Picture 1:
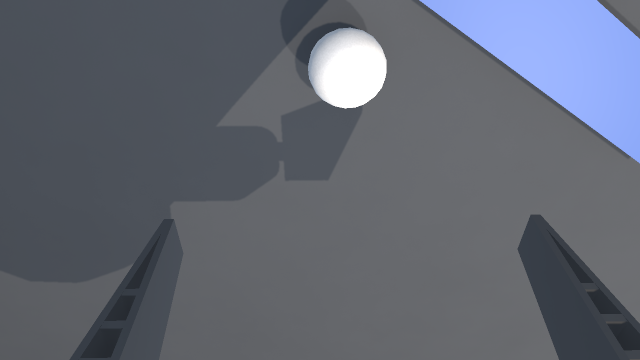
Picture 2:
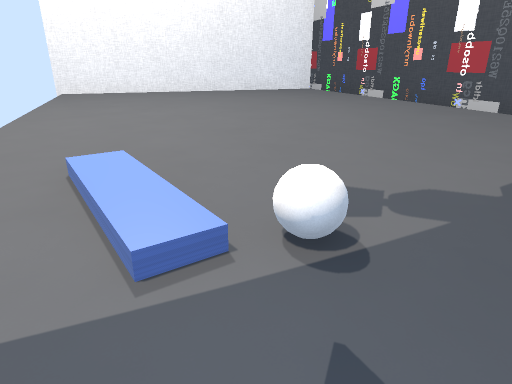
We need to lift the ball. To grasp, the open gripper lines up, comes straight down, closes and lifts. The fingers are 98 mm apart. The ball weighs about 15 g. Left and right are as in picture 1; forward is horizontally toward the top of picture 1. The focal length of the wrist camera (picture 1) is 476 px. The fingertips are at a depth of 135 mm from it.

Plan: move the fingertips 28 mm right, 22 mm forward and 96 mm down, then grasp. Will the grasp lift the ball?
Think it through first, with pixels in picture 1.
Open fingertips: [286, 29] and [524, 27]
Their height above the table: 30 mm
Way in: clear.
Between the pads: nothing. They close 4 mm to the side of it.
Answer: No

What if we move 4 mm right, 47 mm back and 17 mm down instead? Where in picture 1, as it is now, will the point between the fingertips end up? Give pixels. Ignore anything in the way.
[354, 288]

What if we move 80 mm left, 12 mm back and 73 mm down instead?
[146, 129]

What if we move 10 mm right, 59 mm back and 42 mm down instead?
[363, 259]

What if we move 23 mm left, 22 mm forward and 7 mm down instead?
[267, 160]

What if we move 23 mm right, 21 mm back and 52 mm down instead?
[397, 175]

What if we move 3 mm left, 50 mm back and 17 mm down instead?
[334, 295]

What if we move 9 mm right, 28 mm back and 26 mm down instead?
[369, 237]

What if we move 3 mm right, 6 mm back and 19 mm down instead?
[355, 205]
